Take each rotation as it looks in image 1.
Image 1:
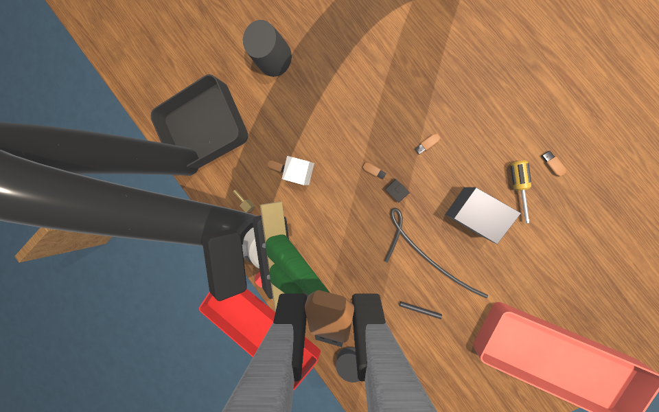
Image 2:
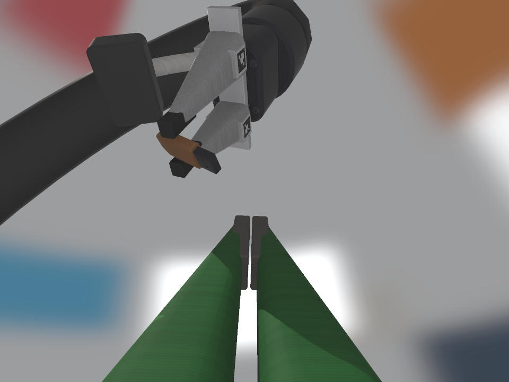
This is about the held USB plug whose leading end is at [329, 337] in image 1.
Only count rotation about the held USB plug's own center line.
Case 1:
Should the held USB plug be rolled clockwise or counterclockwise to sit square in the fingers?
counterclockwise
